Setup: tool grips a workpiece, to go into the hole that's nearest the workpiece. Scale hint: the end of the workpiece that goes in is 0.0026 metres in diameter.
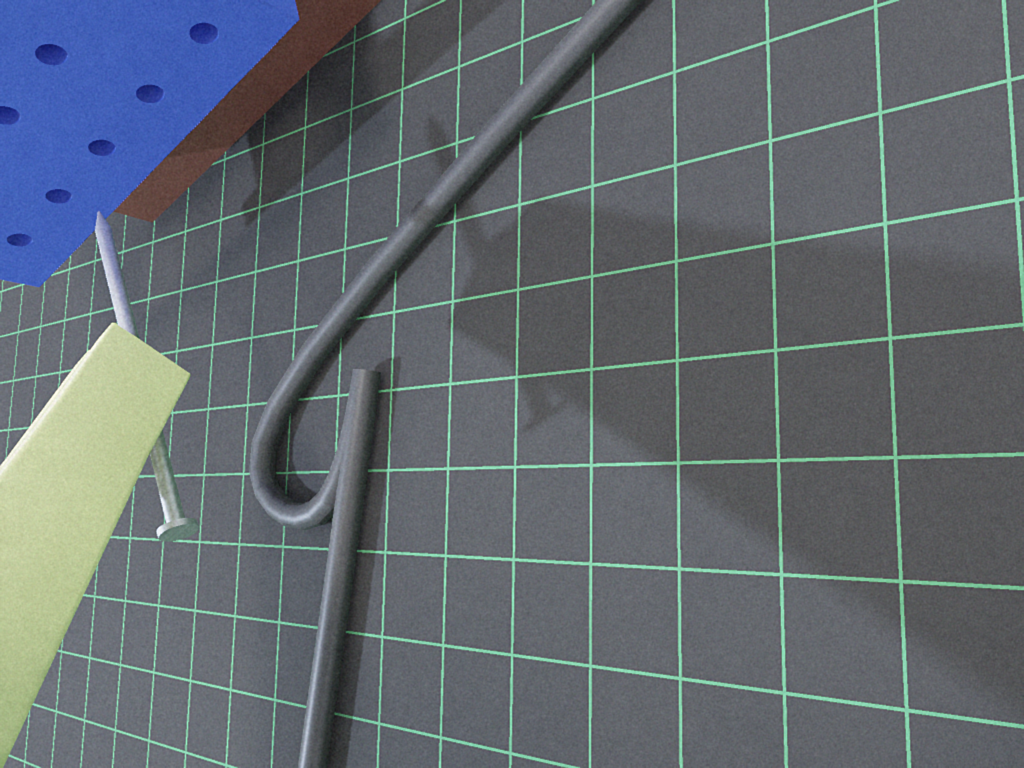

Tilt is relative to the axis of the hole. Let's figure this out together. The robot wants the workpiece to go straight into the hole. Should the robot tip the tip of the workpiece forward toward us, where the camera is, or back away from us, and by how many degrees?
Forward toward us, 5.4 degrees.
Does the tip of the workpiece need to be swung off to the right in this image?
Yes.
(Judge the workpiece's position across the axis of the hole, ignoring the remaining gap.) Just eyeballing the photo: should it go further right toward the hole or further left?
It should go further right.
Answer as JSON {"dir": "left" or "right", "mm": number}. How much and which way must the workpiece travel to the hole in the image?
{"dir": "right", "mm": 1.7}
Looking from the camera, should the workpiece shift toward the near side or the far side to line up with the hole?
Near side
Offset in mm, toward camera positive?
-4.4 mm
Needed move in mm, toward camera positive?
4.4 mm
